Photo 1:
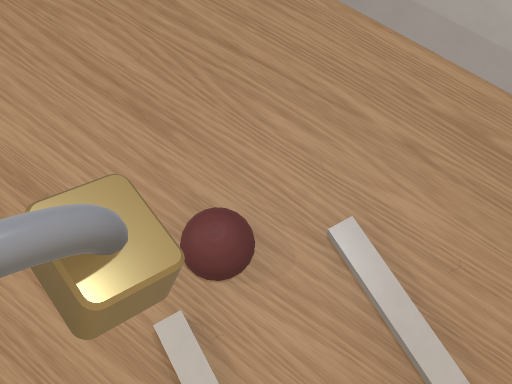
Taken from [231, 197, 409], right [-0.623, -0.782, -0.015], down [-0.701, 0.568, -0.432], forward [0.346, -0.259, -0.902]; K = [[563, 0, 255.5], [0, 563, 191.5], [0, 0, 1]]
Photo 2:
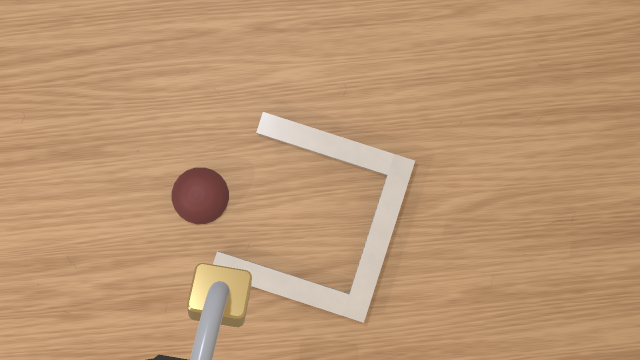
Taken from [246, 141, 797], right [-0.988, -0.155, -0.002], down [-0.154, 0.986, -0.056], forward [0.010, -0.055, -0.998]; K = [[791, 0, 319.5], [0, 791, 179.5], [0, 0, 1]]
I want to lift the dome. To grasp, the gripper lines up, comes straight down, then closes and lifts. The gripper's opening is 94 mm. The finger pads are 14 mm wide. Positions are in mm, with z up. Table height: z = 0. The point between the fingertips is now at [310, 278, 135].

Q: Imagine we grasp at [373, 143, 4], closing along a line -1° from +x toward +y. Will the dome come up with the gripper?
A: Yes
